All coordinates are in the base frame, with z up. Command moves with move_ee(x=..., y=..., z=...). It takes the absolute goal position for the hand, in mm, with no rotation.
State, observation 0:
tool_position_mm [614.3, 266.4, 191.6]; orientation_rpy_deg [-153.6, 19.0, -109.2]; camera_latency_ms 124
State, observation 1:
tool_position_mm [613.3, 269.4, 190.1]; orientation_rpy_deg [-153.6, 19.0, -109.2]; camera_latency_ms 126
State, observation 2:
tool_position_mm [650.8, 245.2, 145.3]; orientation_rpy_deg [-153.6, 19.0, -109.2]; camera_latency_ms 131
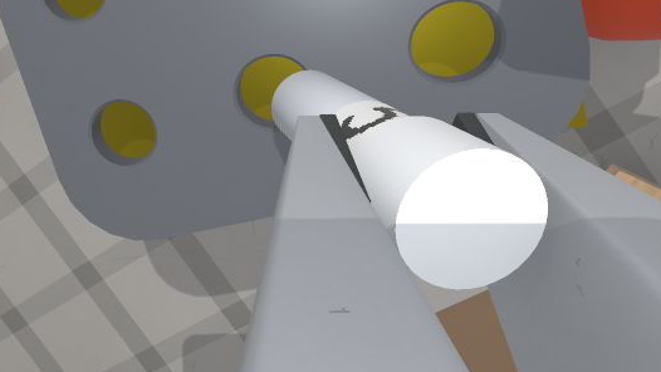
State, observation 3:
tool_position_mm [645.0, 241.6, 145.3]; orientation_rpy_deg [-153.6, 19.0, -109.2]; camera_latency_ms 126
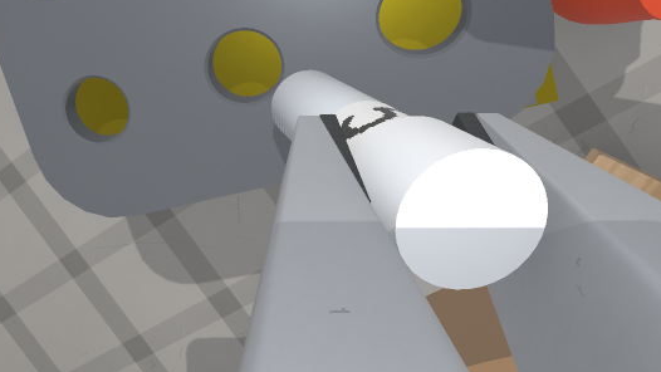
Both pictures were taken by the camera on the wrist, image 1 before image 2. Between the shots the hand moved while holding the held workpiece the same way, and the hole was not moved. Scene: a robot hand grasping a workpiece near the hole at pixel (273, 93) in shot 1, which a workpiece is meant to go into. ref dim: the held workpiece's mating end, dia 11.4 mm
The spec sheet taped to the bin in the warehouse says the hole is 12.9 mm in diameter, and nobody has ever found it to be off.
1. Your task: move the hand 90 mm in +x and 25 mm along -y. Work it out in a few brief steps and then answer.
Now at [645.0, 241.6, 145.3]
Move by [90.0, -25.0, 0.0]
x: 645.0 + 90.0 = 735.0
y: 241.6 - 25.0 = 216.6
z: 145.3 + 0.0 = 145.3
So: move_ee(x=735.0, y=216.6, z=145.3)
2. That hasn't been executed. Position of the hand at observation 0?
[614.3, 266.4, 191.6]
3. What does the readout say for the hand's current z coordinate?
145.3 mm
